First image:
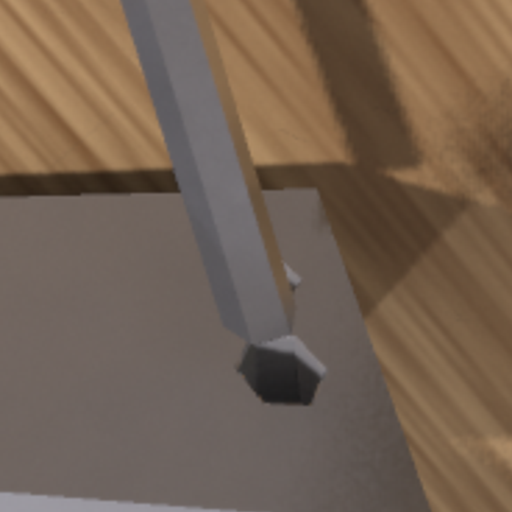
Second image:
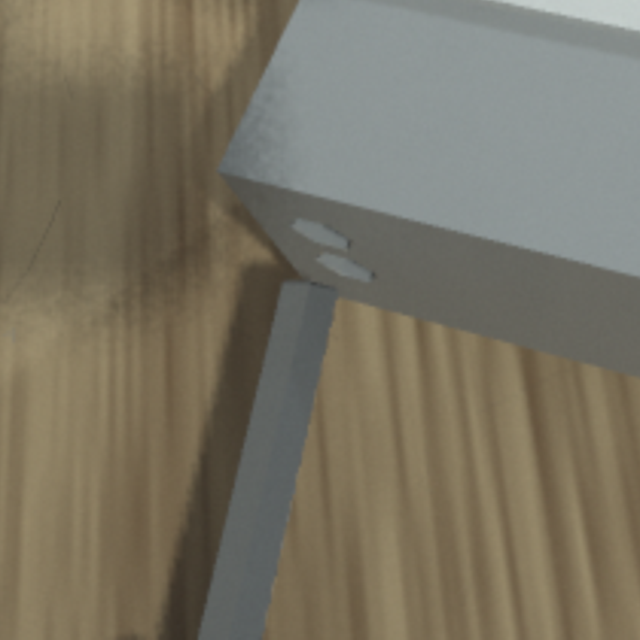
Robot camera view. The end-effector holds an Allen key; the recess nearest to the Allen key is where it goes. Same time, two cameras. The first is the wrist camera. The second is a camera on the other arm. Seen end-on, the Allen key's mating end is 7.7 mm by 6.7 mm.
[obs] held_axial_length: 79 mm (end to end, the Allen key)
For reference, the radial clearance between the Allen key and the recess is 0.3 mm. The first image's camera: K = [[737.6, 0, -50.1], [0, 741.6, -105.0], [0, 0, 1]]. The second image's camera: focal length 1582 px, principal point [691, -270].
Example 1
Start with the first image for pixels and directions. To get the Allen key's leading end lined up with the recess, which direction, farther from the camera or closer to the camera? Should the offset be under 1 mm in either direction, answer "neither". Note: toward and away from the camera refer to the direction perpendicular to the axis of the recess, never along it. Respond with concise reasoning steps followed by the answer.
The first image: leading end at [260, 320], recess at [279, 368]
The second image: leading end at [311, 286], recess at [322, 234]
Let g be the gap along the axis, d the offset away from the first image's camera, and s the offset to the right in the first image
s ≈ -1.4 mm
In the first image it looks 4.1 mm out along the axis: 0.63 g + 0.77 d + 0.01 s = 4.1
In the second image it looks 6.0 mm out along the axis: 0.97 g + 0.24 d + 0.08 s = 6.0
Solving: g = 6.2 mm, d = 0.2 mm
So: neither
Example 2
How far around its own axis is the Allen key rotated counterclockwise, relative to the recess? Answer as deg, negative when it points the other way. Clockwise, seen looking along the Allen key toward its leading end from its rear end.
12
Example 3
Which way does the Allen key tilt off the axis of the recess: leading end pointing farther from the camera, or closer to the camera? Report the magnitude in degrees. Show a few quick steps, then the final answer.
If it were straight, the Allen key would be seen about 42° from end-on
It's seen about 50° from end-on
Its rear end leans 50 - 42 = 8° farther from the camera, so its leading end points closer to the camera
So: closer, 8 degrees
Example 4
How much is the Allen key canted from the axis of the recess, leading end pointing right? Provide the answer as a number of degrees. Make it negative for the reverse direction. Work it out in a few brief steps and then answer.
Leading end at [260, 320]
30 mm back along its center line: [178, 54]
If it were straight, that would be at [231, 68]
The difference has a component of 52.3 px left
At about 11.04 px/mm, that's 52.3 / 11.04 = 4.7 mm
Its rear end leans asin(4.7 / 30) = 9° that way, so its leading end points right
So: 9
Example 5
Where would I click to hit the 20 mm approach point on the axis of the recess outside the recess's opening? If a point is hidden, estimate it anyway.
[263, 214]
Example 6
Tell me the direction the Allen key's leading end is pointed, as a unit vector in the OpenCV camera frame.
[0.32, 0.94, 0.12]
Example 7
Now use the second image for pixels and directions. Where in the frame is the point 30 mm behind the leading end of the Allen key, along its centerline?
[249, 559]
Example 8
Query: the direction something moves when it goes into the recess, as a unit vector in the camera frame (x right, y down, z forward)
[0.27, -0.76, 0.59]
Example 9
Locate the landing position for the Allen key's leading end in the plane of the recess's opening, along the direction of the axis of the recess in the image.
[332, 237]
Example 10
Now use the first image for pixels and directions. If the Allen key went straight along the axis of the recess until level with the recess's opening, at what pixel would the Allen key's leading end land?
[265, 365]
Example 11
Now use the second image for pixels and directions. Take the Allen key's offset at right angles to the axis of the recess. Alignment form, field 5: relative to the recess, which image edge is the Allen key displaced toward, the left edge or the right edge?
Right edge
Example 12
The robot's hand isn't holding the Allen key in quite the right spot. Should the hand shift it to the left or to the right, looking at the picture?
It should shift it to the left.
